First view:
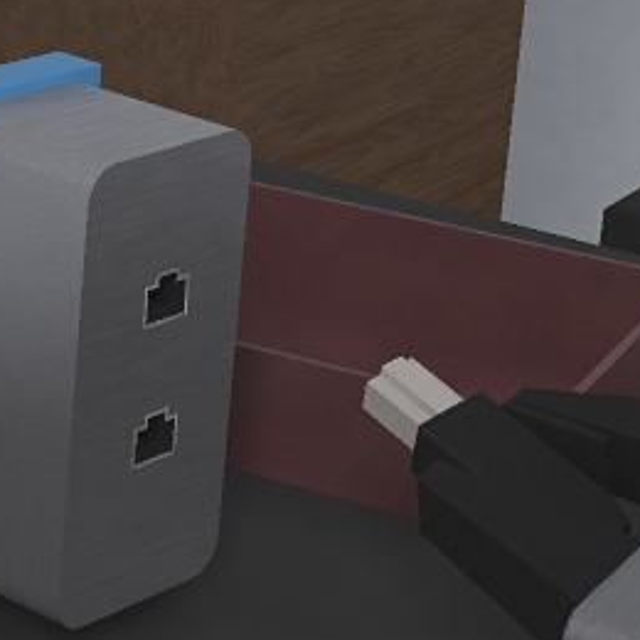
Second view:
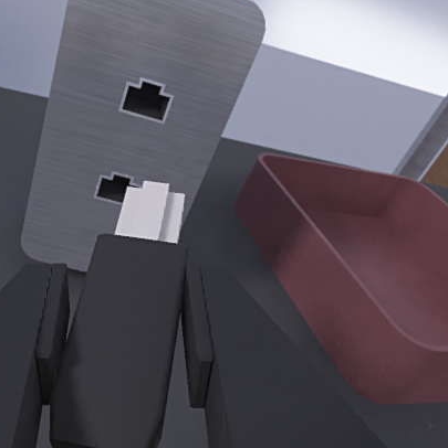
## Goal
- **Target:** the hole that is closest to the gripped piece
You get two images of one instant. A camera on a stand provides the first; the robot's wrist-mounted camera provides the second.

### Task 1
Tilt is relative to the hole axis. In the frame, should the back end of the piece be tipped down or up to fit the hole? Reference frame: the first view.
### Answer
up
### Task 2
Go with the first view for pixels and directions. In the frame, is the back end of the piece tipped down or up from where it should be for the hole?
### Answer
down
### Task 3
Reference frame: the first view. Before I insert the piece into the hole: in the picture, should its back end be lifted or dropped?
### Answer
Lifted
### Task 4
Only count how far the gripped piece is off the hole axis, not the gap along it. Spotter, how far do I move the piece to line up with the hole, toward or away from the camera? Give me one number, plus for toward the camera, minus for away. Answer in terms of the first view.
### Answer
+1 mm
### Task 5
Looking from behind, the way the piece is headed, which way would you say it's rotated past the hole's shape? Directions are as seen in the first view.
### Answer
Counterclockwise.
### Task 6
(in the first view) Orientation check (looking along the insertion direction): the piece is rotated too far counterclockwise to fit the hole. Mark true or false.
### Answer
True
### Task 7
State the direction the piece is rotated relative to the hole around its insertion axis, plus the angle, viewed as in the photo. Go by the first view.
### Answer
counterclockwise, 15.2°
